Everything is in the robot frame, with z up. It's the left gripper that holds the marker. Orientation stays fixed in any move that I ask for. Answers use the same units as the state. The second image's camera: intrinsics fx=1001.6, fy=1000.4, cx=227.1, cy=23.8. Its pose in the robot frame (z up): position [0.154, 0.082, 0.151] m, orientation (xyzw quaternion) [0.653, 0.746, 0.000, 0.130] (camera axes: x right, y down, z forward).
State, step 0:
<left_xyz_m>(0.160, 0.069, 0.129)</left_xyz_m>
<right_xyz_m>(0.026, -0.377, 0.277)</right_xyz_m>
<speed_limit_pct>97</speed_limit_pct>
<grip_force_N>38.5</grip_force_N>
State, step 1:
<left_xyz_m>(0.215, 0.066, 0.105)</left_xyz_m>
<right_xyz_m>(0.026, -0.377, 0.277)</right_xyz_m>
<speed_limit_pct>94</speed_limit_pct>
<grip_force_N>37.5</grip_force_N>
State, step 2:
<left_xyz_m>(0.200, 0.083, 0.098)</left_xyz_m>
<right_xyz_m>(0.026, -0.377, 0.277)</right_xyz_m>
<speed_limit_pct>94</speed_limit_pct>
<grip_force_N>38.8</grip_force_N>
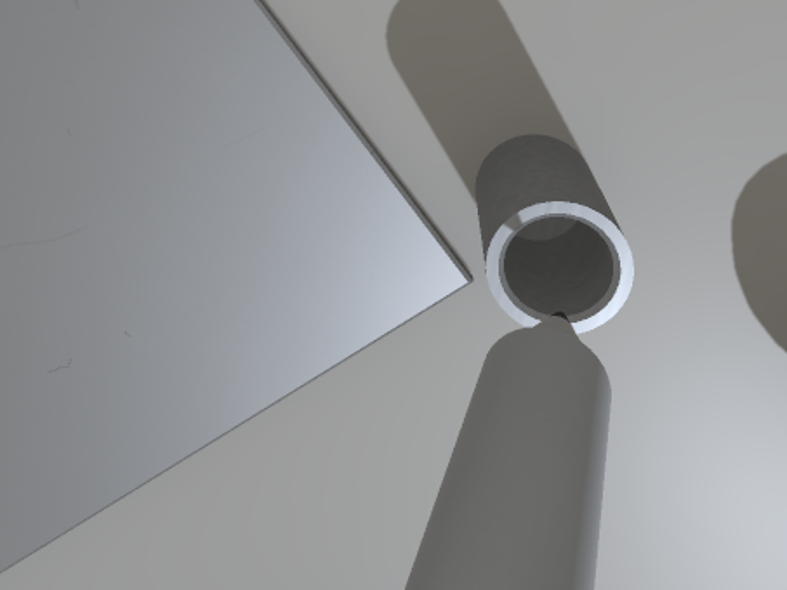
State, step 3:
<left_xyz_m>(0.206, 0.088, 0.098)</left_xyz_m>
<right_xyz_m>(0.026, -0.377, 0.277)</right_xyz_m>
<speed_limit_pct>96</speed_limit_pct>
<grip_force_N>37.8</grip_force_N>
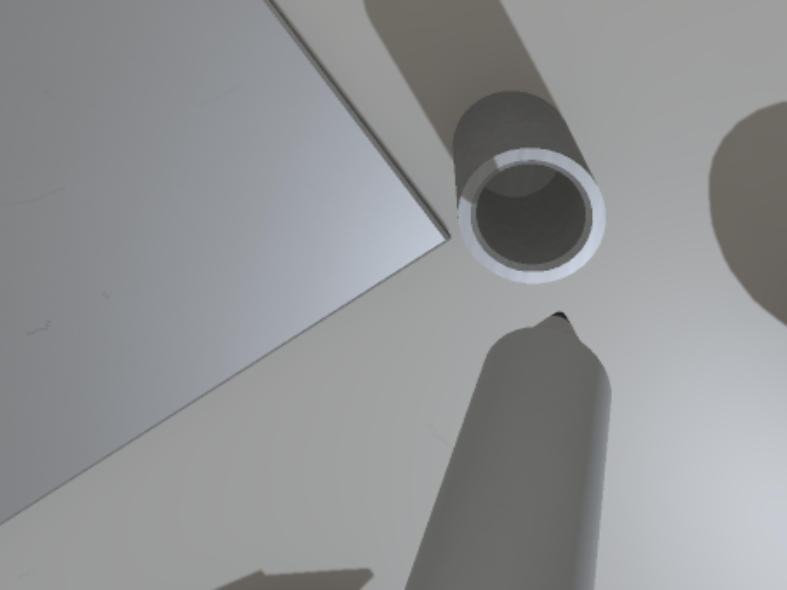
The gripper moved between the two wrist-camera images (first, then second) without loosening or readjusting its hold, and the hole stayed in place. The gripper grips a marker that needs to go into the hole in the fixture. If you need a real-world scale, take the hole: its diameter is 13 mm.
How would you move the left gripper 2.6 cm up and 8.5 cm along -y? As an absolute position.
(0.206, 0.003, 0.124)
